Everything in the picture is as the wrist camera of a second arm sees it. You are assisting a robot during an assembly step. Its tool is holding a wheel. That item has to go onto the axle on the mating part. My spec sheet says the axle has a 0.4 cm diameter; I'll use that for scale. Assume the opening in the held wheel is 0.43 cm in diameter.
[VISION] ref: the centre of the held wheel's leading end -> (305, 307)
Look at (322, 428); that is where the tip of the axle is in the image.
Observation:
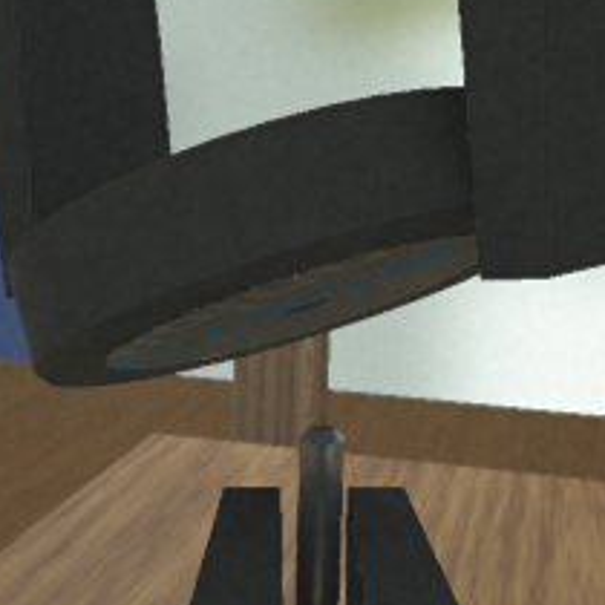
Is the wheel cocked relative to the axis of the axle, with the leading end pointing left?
no
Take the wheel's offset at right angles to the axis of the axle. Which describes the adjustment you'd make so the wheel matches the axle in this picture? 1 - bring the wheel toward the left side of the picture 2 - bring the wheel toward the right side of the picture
2
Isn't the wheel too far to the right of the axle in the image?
No
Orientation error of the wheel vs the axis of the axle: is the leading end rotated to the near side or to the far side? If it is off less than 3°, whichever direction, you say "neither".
near side
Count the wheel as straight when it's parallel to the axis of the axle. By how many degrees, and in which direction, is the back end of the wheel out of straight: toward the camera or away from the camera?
19°, away from the camera
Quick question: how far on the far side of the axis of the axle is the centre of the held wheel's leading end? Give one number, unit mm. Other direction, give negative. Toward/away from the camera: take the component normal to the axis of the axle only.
1.2
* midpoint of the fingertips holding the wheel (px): (300, 278)
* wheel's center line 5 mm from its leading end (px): (288, 254)
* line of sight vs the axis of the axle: 73°
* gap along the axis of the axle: 10.5 mm
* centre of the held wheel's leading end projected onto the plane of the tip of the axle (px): (301, 423)
